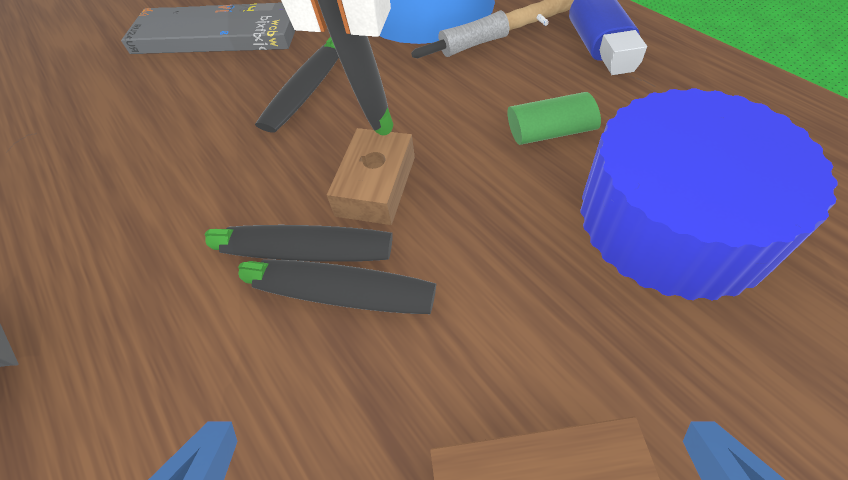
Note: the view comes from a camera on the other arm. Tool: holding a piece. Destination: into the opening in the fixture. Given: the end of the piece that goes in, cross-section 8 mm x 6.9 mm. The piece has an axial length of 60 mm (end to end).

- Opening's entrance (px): (374, 160)
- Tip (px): (384, 129)
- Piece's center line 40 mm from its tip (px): (346, 28)
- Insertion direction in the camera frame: [0.07, 0.57, 0.82]
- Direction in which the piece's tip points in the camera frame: [0.19, 0.49, 0.85]
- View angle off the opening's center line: 45°
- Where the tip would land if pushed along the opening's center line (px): (385, 135)
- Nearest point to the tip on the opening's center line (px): (372, 154)
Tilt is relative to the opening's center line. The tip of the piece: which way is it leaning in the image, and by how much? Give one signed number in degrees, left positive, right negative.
-7°
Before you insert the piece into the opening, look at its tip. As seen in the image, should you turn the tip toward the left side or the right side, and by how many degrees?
The left side, 7 degrees
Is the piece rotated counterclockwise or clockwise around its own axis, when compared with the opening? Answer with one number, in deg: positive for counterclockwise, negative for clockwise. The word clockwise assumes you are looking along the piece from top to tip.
-11
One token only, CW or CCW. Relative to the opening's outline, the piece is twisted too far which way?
CW
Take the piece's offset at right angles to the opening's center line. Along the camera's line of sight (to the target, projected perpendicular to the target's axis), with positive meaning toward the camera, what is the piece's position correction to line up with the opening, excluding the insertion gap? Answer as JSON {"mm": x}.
{"mm": 10.7}
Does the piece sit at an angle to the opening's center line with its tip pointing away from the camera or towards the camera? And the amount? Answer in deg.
Away, 3°
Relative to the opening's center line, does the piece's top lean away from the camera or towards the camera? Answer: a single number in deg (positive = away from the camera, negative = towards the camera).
-3
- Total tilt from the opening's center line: 8°
